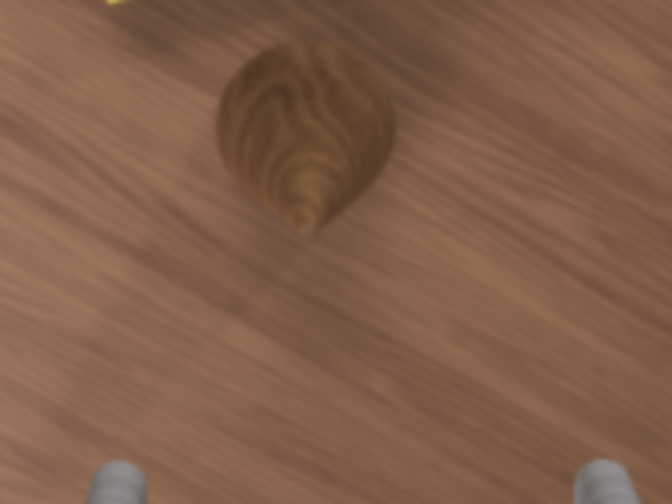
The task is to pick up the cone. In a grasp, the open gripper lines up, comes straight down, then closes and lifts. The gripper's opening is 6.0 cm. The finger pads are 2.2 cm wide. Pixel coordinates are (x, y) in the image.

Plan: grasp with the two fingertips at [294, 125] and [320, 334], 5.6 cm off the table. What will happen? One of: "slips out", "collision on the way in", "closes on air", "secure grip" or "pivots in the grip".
secure grip
